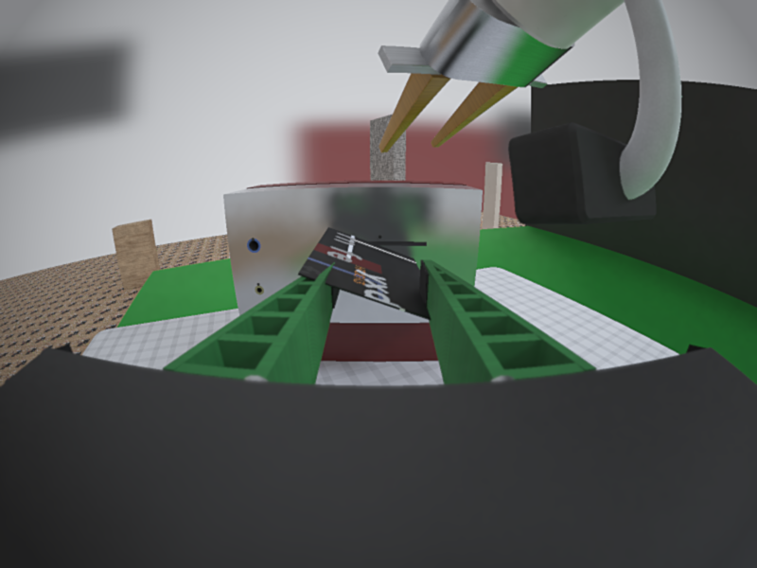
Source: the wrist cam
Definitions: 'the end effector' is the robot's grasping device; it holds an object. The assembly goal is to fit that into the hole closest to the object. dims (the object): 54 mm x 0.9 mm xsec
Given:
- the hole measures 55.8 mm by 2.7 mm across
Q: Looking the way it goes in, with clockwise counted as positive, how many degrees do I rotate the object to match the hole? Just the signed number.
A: -21.2
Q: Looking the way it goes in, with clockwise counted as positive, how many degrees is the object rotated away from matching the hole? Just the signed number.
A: +21.2
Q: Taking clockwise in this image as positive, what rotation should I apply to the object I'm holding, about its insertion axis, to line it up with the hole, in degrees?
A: -21.2°
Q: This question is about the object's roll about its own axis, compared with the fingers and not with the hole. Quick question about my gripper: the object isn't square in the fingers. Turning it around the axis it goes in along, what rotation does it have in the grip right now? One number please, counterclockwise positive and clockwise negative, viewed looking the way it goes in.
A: -21.2°
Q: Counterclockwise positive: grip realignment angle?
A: +21.2°
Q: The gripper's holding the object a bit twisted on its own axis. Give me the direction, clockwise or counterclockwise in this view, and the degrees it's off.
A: Clockwise, 21.2°
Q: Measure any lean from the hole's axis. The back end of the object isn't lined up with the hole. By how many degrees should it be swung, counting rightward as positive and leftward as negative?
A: -2.1°
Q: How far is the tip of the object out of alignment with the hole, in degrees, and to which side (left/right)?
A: 2.1 degrees, left
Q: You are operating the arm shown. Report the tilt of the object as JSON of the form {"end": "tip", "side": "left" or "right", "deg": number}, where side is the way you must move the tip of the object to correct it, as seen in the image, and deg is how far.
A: {"end": "tip", "side": "right", "deg": 2.1}
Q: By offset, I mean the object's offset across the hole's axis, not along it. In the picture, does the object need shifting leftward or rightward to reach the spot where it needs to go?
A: It needs shifting rightward.
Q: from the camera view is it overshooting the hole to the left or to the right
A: to the left
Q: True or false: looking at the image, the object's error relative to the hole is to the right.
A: False
